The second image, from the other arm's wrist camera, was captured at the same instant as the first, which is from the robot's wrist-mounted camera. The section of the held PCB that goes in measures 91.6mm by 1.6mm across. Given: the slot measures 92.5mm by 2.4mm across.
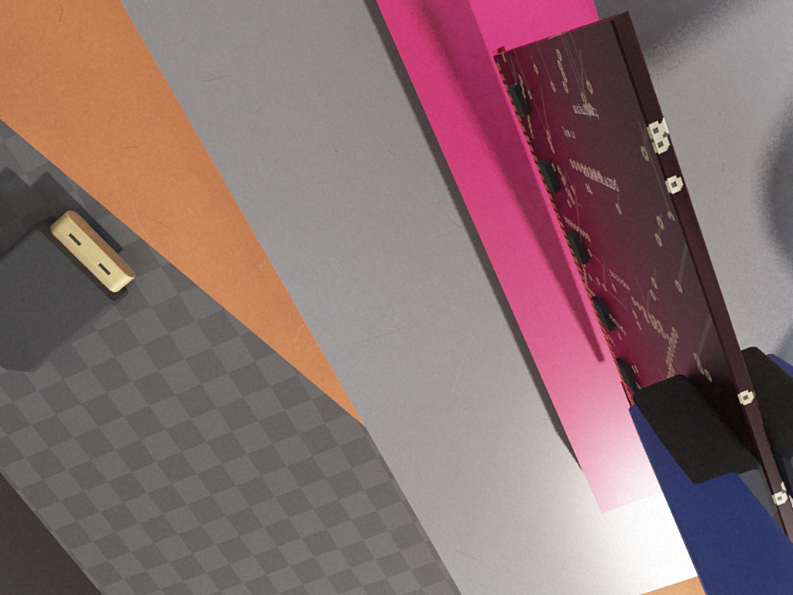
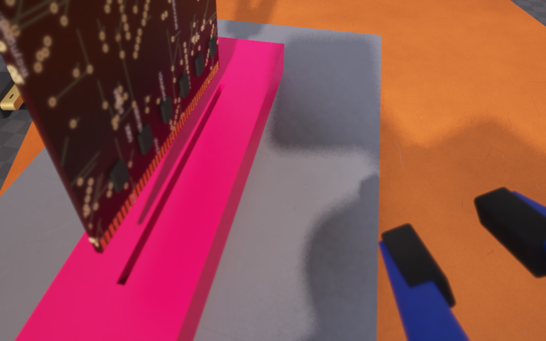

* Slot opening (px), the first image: (576, 253)
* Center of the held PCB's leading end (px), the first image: (582, 271)
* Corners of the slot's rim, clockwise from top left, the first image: (495, 58), (506, 53), (642, 410), (632, 414)
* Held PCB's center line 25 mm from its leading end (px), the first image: (623, 312)
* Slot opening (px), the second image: (183, 160)
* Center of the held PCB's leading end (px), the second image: (174, 136)
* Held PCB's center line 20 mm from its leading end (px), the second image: (165, 81)
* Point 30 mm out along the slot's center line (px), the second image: (166, 86)
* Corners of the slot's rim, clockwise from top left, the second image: (219, 85), (224, 86), (127, 280), (118, 278)
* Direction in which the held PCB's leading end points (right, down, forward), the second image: [-0.05, 0.72, 0.69]
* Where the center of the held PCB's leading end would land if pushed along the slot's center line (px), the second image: (180, 159)
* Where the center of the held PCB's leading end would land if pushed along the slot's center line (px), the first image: (569, 255)

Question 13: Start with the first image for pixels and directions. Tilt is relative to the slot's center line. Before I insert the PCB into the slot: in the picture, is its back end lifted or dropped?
Lifted

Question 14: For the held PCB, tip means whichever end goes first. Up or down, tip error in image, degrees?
Down 4°

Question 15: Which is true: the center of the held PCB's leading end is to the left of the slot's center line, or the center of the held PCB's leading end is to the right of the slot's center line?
Left

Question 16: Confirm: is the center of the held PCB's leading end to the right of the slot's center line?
No

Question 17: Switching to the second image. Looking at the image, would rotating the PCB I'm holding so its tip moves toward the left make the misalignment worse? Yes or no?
Yes
